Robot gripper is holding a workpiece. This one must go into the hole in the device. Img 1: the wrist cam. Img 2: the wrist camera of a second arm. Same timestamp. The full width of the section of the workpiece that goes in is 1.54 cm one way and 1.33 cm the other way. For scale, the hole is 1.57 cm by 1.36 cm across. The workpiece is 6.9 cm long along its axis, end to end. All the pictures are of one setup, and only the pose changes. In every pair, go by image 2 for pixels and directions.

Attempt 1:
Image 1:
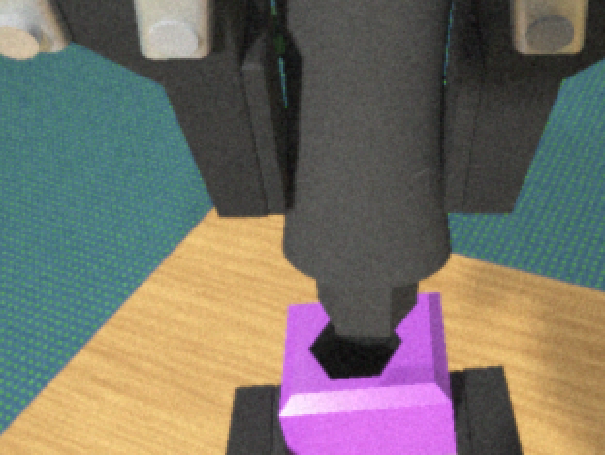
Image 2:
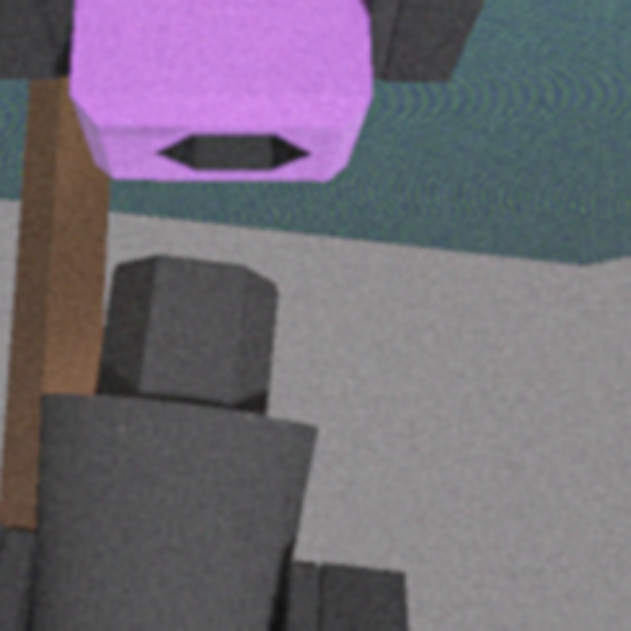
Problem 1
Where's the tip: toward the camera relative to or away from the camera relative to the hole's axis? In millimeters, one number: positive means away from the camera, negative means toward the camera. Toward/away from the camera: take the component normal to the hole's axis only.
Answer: -2.4
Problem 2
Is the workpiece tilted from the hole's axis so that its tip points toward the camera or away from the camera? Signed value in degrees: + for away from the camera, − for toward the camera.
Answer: 1
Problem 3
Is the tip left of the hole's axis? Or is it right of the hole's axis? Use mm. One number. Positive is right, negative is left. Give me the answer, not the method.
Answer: -3.3
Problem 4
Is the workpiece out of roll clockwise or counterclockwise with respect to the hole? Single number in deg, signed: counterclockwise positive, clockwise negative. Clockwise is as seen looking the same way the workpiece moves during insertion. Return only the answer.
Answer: -5
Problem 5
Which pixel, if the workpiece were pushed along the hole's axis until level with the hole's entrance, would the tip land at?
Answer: x=199, y=146

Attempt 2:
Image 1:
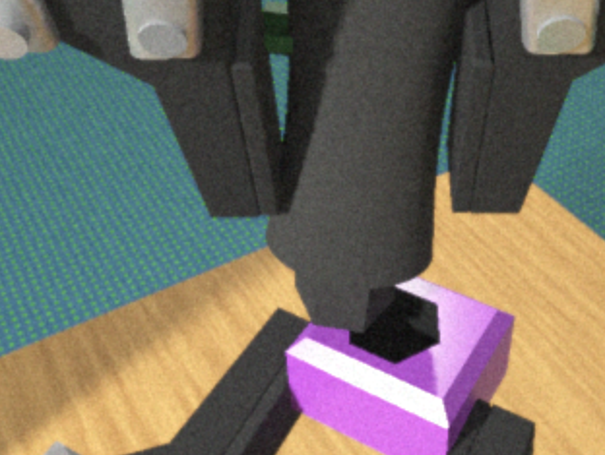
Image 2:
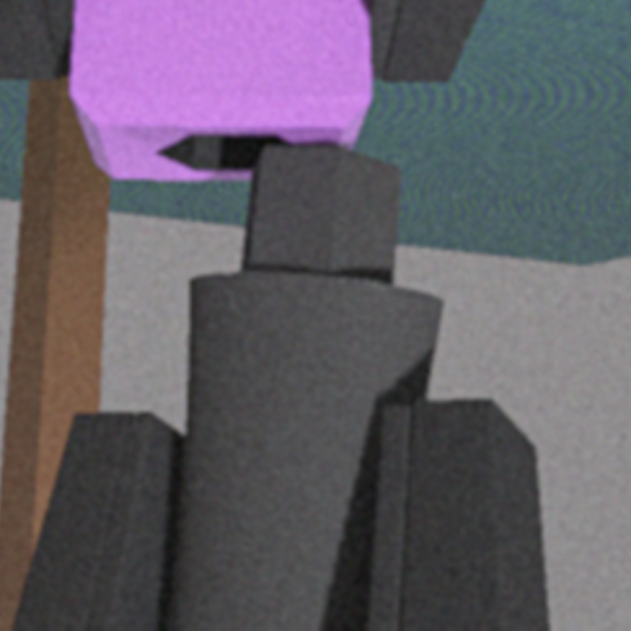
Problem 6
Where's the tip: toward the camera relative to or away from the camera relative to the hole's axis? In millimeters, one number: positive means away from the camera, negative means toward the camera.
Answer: 0.4
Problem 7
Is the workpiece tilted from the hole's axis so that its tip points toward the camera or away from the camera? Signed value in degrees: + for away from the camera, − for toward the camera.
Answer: 1
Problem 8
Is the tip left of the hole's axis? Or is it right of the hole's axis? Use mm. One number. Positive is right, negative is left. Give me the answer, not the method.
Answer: 8.9
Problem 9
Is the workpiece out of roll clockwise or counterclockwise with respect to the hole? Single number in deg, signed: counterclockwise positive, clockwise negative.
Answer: 24
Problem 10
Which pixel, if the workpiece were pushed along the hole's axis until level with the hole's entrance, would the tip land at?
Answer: x=324, y=154
